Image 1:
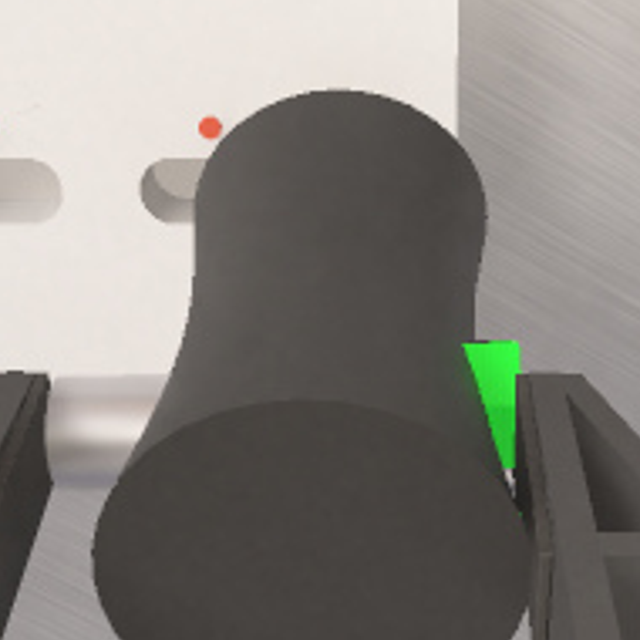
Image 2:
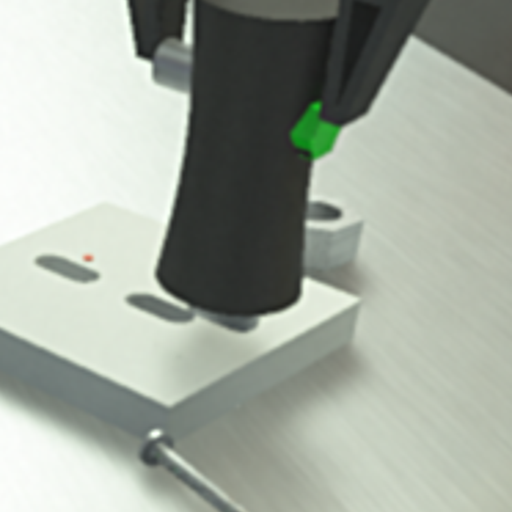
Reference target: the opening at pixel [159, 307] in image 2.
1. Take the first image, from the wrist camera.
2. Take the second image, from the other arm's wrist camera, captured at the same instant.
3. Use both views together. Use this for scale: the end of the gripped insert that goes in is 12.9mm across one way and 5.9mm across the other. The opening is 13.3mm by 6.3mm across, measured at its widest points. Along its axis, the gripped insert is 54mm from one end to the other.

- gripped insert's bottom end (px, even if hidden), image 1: (342, 188)
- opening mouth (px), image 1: (213, 191)
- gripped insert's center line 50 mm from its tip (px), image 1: (314, 532)
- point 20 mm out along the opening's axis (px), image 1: (177, 281)
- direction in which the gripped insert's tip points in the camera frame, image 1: [0.00, -0.46, 0.89]
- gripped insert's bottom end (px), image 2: (222, 316)
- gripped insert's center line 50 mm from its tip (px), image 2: (269, 20)
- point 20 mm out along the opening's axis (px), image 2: (175, 197)
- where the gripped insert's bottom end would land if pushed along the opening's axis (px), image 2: (220, 329)
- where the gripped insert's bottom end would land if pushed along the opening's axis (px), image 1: (344, 179)
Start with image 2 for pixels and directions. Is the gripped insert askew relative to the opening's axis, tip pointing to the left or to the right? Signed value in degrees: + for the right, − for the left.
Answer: 0
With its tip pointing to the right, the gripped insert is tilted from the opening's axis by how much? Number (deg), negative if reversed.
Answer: 0
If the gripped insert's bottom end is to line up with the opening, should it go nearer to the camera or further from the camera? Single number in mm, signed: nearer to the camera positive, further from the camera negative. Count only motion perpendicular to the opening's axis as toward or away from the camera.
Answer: -5.2
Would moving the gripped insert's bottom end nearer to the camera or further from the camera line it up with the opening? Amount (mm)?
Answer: further, 5.2 mm
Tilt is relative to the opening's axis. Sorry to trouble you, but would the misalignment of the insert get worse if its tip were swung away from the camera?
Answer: Yes
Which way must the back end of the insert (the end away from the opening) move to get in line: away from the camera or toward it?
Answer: Away from the camera
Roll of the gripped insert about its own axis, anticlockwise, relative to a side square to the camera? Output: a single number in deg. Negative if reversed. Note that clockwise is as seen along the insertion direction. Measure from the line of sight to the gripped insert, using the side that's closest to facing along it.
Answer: -30
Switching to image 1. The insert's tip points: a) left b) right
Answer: a
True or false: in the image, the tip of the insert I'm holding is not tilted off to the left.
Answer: False
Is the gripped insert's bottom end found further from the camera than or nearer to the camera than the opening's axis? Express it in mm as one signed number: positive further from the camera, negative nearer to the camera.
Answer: -4.5
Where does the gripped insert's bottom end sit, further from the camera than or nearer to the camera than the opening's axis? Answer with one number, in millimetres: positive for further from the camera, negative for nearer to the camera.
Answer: -4.5
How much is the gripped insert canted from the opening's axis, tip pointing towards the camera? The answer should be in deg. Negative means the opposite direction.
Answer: 2
